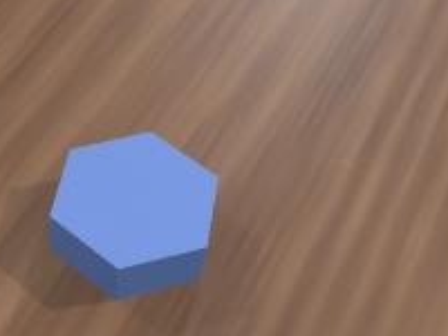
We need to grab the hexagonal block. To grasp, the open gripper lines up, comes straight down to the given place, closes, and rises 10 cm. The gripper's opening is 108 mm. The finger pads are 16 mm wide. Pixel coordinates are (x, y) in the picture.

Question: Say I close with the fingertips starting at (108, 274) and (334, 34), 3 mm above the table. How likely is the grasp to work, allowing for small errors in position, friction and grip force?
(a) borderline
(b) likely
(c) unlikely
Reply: c
